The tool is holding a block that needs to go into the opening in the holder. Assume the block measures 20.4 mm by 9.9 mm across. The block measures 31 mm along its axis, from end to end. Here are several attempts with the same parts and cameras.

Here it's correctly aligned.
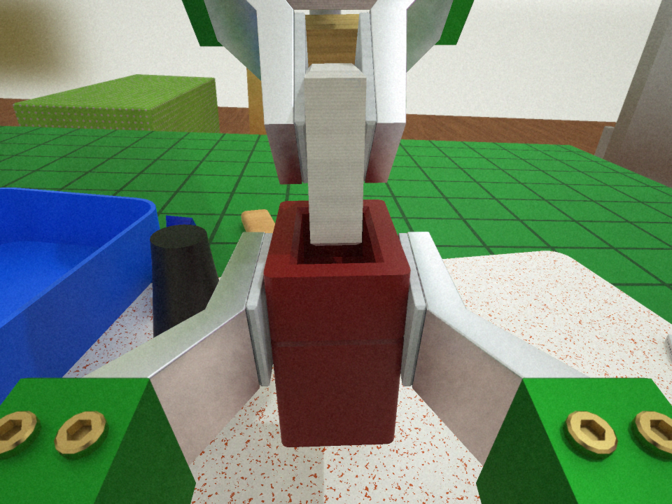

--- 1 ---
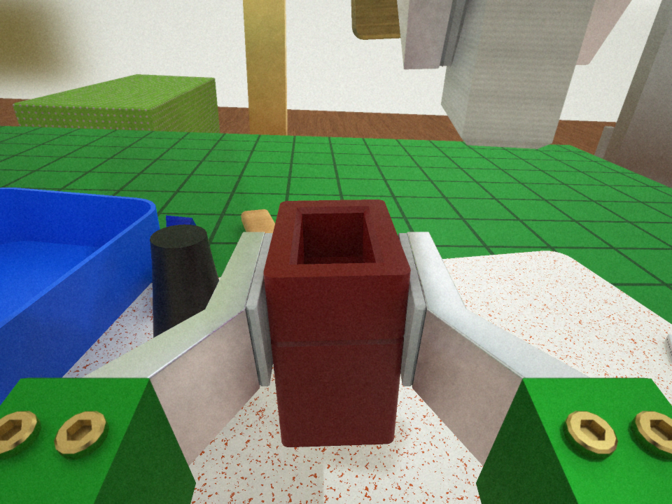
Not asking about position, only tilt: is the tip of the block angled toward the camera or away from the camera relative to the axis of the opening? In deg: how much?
2° away
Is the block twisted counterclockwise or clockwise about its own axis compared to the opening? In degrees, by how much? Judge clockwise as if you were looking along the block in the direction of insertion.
8° clockwise
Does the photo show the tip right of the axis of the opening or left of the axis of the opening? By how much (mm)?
23.8 mm right

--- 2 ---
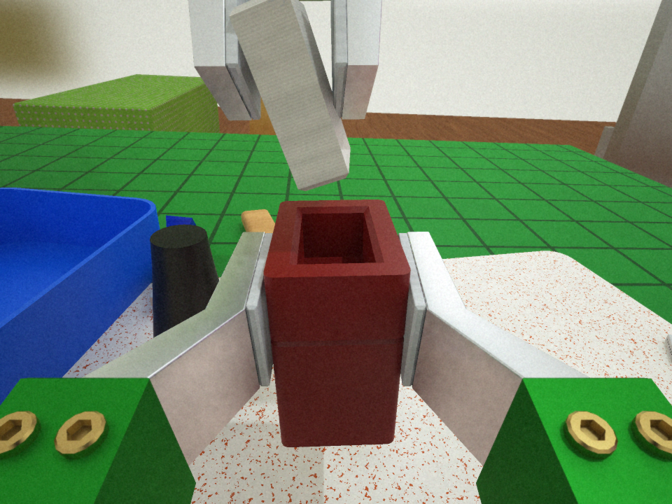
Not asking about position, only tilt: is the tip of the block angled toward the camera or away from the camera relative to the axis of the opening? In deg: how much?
3° toward
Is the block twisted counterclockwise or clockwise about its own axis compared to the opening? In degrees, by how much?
4° clockwise
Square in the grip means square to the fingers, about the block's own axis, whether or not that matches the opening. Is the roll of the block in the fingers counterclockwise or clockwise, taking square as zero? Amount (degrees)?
5° clockwise
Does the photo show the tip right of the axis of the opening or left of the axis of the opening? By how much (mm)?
1.2 mm left

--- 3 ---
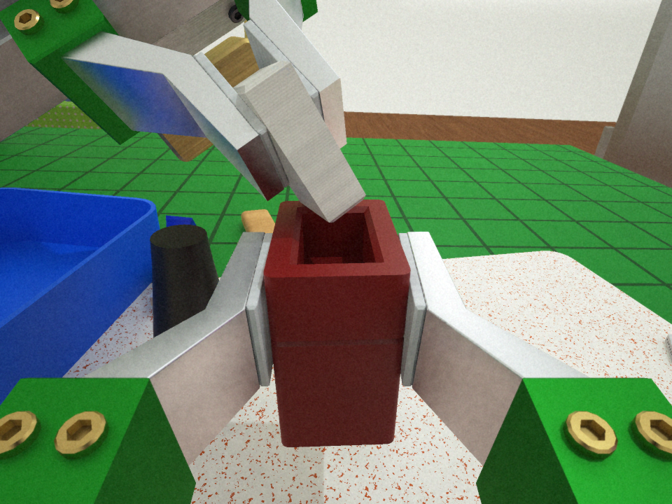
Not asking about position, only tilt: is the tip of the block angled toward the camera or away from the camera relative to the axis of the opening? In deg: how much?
4° away
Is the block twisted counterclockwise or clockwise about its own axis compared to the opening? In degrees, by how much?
22° counterclockwise
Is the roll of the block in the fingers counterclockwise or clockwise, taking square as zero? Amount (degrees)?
0°
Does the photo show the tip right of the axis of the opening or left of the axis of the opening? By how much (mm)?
0.4 mm left

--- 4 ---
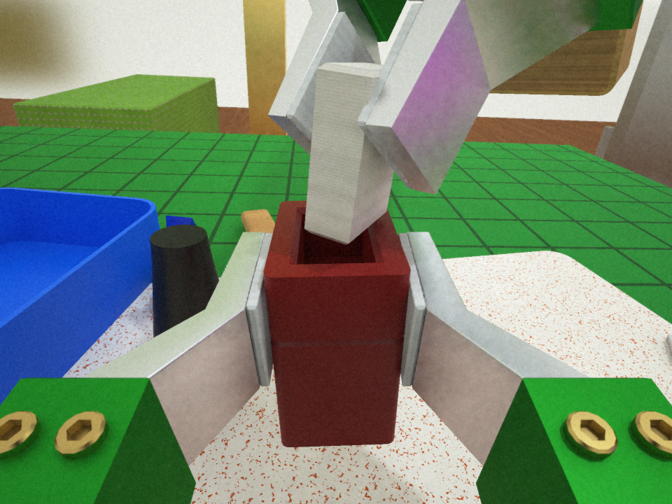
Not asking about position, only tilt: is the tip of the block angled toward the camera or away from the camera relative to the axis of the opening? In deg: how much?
0°
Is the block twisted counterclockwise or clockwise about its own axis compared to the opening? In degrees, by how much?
29° clockwise
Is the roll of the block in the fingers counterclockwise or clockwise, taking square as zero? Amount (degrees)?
14° counterclockwise
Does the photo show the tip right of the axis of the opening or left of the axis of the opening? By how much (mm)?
2.9 mm right
